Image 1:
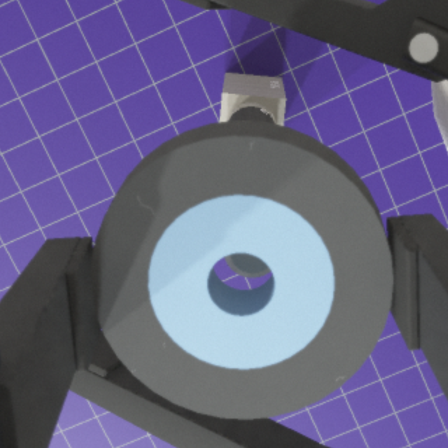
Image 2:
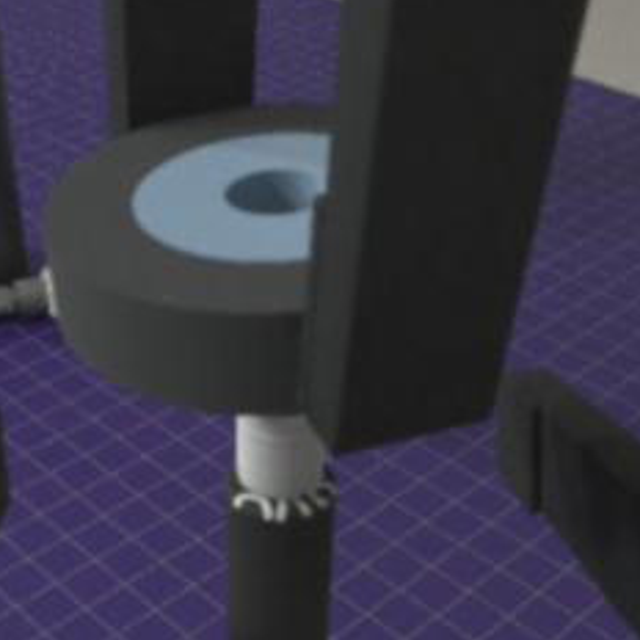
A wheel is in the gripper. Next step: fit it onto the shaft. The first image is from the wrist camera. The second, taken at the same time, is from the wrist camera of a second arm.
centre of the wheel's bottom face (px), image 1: (244, 259)
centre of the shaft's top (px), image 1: (252, 252)
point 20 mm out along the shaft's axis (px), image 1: (252, 291)
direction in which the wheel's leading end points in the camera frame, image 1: [0.04, -0.37, 0.93]
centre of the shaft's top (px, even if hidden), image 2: (282, 344)
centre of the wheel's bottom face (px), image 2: (281, 291)
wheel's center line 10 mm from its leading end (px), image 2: (277, 200)
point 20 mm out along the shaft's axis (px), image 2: (285, 163)
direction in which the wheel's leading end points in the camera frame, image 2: [0.06, 0.79, 0.61]
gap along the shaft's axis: 5.4 mm
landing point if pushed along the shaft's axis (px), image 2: (281, 336)
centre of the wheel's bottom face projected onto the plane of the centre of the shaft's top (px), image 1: (244, 250)

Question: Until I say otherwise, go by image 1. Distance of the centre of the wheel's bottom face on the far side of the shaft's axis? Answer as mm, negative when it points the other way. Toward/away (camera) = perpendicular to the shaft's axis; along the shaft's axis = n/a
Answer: -0.3

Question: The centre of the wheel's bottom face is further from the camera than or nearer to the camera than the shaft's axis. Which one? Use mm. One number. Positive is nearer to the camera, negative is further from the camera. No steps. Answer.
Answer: 0.3

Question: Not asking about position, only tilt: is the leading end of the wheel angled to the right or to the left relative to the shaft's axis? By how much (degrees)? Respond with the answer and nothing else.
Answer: right, 2.1°

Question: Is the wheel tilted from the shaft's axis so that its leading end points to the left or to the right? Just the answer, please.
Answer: right

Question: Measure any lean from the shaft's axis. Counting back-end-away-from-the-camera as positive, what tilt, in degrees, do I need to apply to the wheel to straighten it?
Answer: -2.8 degrees

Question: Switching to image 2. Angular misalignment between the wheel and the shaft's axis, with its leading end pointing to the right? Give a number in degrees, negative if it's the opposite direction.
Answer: 3.3

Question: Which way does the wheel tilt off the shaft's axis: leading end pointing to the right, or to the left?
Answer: right
